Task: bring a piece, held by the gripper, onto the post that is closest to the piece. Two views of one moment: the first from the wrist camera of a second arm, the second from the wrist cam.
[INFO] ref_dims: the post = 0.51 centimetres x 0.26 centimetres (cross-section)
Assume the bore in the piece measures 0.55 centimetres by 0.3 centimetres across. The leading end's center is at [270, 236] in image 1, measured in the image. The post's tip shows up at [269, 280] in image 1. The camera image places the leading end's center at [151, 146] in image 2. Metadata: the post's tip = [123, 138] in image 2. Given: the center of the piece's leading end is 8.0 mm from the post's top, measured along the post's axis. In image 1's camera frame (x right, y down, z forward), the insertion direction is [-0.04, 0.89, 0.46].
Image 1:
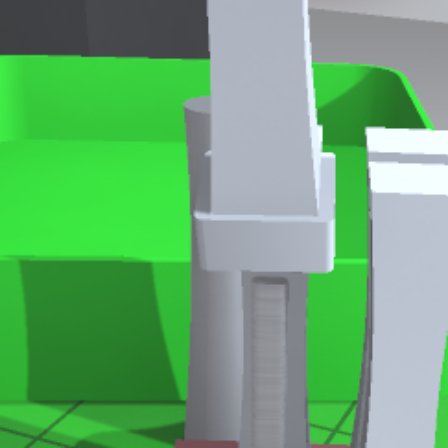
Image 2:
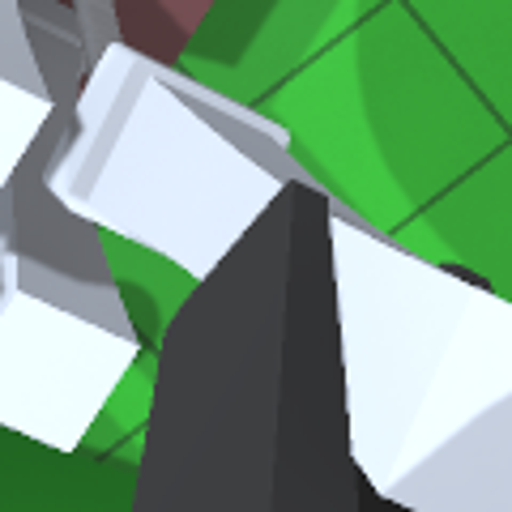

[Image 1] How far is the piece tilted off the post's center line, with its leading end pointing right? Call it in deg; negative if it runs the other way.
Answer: 2
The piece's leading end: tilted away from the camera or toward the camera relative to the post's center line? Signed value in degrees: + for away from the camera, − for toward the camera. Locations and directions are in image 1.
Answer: 18
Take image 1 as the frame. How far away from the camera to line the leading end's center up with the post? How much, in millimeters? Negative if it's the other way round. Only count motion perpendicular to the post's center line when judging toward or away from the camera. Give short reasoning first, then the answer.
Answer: Image 1: leading end at [270, 236], post at [269, 280]
Image 2: leading end at [151, 146], post at [123, 138]
Let g be the gap along the axis, d the offset away from image 1's camera, and s the offset to the right in image 1
s ≈ 0.0 mm
In image 1 it looks 5.7 mm out along the axis: 0.91 g + 0.42 d = 5.7
In image 2 it looks 2.4 mm across the axis (right is positive): -0.63 d - 0.77 s = 2.4
Solving: g = 8.0 mm, d = -3.8 mm
=> 3.8
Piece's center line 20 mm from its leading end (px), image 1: [263, 103]
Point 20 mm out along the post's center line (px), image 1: [271, 138]
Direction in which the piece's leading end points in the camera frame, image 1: [-0.02, 0.70, 0.71]
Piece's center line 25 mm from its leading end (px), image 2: [244, 218]
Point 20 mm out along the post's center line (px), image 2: [148, 250]
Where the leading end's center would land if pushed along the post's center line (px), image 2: [141, 106]
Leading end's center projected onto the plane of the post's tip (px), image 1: [269, 291]
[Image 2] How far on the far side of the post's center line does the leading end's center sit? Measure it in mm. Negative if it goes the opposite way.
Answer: -2.8
